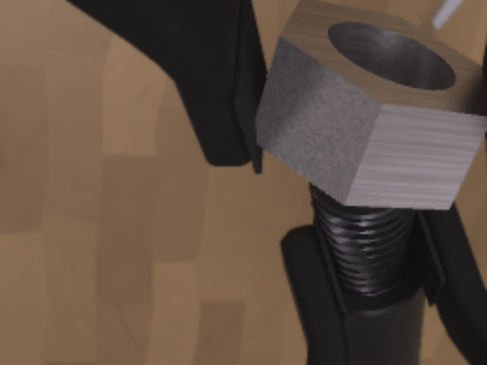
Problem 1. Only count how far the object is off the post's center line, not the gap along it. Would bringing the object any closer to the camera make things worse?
Yes
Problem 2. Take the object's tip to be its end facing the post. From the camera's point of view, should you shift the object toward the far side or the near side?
The far side
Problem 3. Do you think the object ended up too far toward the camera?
Yes
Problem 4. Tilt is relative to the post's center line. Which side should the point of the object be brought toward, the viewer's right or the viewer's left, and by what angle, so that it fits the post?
The viewer's right, 21.2°
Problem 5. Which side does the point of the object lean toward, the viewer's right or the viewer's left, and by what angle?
The viewer's left, 21.2°
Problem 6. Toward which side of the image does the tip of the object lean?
Left
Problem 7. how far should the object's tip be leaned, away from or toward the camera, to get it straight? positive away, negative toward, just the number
+24.6°
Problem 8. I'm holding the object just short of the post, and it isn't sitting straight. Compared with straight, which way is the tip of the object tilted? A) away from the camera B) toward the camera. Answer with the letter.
B
